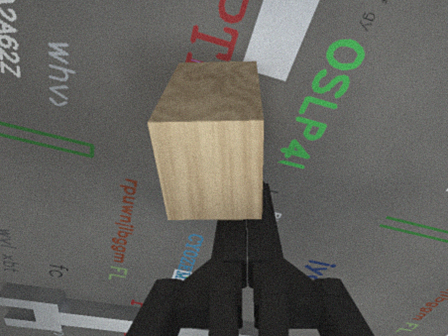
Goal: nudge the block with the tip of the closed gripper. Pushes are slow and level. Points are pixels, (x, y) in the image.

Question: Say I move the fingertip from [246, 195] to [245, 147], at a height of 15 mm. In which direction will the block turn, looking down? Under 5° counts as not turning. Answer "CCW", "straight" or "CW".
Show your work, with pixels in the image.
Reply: In the image, it goes mostly up.
The center of mass is at [216, 133]. Projected to the push's height, it's at [217, 123].
The push's line passes right of the center of mass.
Pushing up, right of the center of mass, turns it counterclockwise.
Answer: CCW
